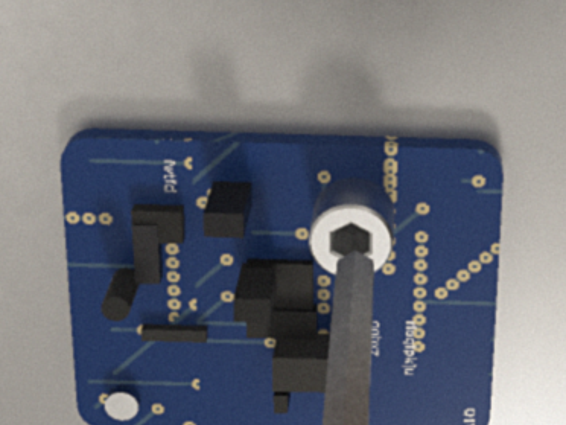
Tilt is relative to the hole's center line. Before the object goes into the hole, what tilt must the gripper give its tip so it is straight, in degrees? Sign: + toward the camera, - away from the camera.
+2°
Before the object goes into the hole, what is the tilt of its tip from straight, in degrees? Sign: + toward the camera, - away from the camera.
-2°
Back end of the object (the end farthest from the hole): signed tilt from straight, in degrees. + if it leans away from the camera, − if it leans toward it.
-2°
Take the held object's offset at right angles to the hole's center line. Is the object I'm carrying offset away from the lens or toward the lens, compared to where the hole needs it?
It's offset toward the lens.
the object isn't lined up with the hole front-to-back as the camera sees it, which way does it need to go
back, away from the camera
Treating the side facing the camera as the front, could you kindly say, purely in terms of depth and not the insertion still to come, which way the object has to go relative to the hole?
Toward the back
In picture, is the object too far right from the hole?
Yes
